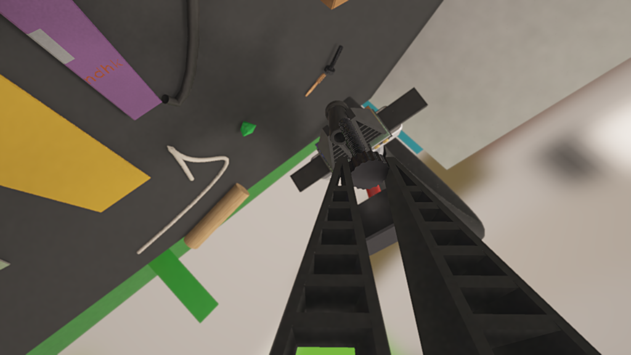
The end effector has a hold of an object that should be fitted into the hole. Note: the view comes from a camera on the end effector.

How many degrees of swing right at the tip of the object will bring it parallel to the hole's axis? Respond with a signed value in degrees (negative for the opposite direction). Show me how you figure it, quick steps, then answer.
Tip at (344, 122)
30 mm back along its center line: (363, 163)
If it were straight, that would be at (352, 166)
The difference has a component of 11.7 px right
At about 2.72 px/mm, that's 11.7 / 2.72 = 4.3 mm
Its back end leans asin(4.3 / 30) = 8° that way, so its tip points left
Answer: +8

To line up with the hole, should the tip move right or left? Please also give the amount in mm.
3.2 mm left

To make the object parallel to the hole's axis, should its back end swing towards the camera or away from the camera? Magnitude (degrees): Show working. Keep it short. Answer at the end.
Tip at (344, 122)
30 mm back along its center line: (363, 163)
If it were straight, that would be at (352, 166)
The difference has a component of 0.6 px towards the camera
At about 1.92 px/mm, that's 0.6 / 1.92 = 0.3 mm
Its back end leans asin(0.3 / 30) = 1° that way, so its tip points away from the camera
Answer: 1 deg away

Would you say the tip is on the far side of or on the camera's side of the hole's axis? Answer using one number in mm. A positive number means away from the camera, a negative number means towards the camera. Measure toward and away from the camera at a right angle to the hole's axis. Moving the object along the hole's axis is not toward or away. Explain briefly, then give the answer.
Tip at (344, 122), hole at (340, 137)
Gap along the axis ≈ 2.9 mm
Pushed straight in, it lands at (344, 119)
Its miss has a component of 17.0 px towards the camera
Scale that way ≈ 1.69 px/mm
Offset = 17.0 / 1.69 = 10.1 mm
Answer: -10.1
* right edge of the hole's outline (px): (346, 136)
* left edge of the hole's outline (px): (333, 138)
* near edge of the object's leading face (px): (344, 117)
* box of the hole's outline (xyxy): [333, 132, 346, 142]
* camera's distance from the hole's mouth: 11.8 cm
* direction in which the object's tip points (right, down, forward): [-0.13, -0.68, 0.72]
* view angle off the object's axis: 34 deg
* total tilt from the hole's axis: 8 deg
